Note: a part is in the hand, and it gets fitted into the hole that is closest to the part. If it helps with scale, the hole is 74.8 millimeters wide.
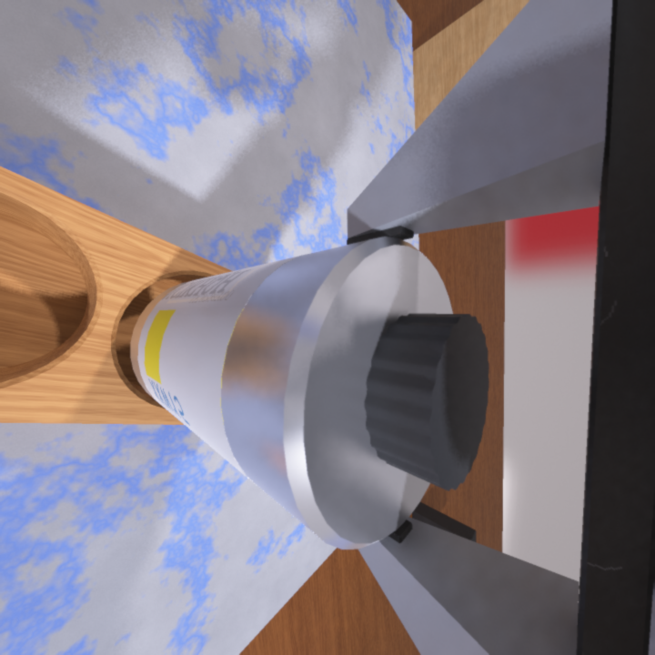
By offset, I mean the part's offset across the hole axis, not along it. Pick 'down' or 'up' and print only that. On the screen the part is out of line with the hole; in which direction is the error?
down
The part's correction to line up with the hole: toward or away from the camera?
Away
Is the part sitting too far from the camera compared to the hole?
No
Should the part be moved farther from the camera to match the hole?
Yes
